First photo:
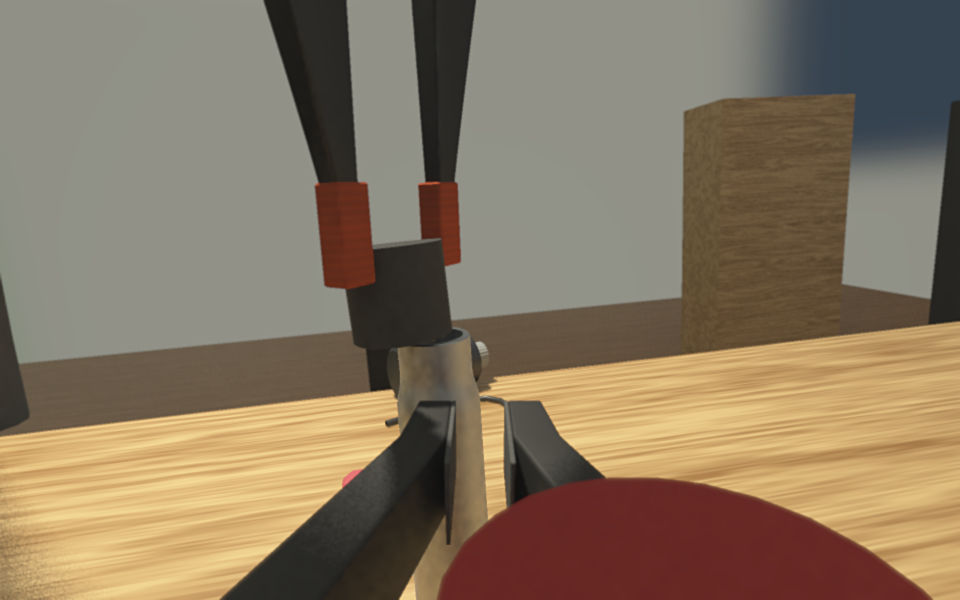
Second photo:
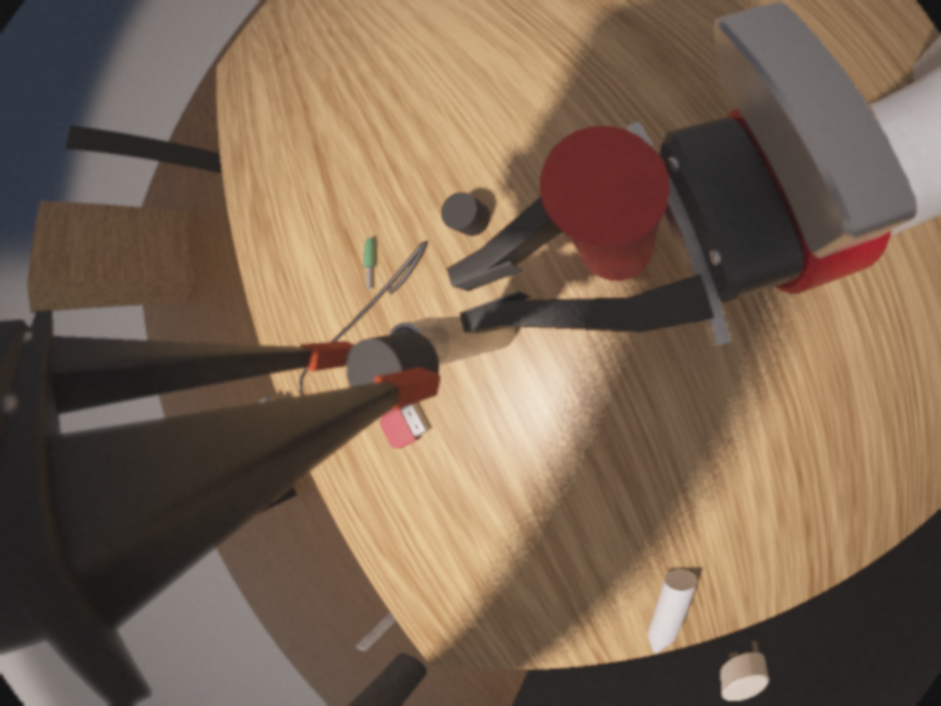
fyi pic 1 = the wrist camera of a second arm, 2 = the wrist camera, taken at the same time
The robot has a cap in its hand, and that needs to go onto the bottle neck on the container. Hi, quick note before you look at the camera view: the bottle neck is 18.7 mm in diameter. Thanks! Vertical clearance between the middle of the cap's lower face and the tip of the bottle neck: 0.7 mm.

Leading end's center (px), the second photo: (412, 363)
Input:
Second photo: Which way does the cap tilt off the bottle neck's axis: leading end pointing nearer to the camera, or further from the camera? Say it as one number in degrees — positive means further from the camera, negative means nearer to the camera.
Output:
-1
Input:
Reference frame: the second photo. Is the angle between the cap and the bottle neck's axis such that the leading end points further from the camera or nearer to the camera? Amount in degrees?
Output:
1 degree nearer
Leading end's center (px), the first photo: (403, 335)
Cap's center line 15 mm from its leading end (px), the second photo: (387, 371)
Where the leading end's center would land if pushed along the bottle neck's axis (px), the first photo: (403, 338)
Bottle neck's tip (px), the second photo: (404, 346)
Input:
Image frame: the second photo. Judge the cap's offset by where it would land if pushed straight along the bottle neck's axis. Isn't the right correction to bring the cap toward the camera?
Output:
No
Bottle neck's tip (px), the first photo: (433, 335)
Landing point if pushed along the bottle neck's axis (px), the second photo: (413, 363)
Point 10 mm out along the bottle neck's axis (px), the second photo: (388, 348)
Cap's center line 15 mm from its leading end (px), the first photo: (395, 277)
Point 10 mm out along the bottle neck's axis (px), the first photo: (430, 297)
